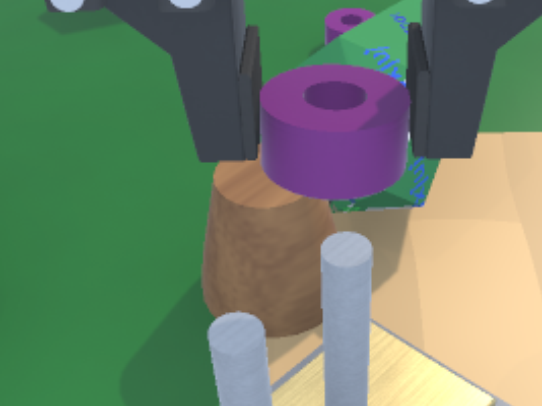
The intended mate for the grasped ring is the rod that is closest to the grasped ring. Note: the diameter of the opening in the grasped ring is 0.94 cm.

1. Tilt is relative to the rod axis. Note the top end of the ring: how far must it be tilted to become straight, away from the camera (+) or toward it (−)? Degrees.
-6.8°
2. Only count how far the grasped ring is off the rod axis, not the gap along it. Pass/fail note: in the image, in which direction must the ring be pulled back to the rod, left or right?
Right
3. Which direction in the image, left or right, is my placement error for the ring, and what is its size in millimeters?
Left, 2 mm
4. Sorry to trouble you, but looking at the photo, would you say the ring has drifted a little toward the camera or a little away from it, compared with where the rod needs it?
toward
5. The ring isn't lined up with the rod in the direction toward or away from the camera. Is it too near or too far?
Too near
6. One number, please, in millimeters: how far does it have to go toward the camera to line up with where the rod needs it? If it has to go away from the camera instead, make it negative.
-5 mm
